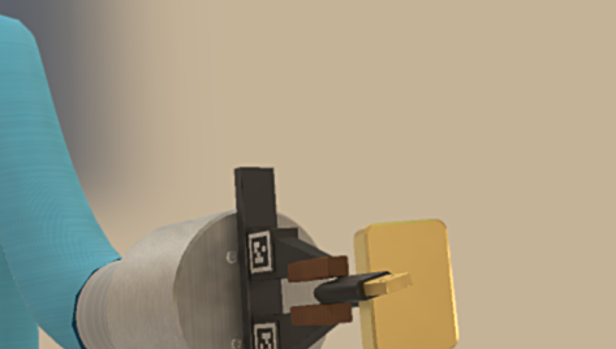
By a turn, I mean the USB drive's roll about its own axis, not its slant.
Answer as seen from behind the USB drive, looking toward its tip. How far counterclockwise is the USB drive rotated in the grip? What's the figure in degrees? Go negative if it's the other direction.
-11
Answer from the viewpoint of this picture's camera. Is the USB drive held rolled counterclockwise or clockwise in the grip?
Counterclockwise
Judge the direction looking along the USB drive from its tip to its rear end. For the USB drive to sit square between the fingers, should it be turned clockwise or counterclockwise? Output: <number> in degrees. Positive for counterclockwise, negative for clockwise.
-11
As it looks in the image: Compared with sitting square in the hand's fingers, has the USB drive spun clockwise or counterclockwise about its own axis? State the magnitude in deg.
11 degrees counterclockwise
